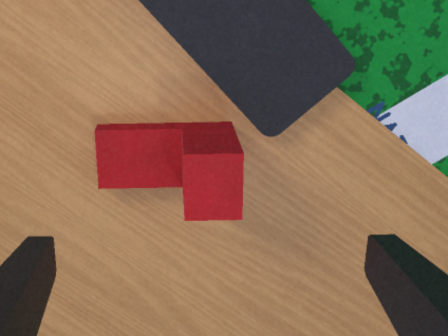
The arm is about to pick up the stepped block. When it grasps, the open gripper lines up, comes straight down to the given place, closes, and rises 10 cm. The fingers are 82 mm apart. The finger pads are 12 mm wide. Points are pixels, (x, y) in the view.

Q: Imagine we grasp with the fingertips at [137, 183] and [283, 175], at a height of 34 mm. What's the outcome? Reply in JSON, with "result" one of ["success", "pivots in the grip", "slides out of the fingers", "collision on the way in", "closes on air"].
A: {"result": "success"}
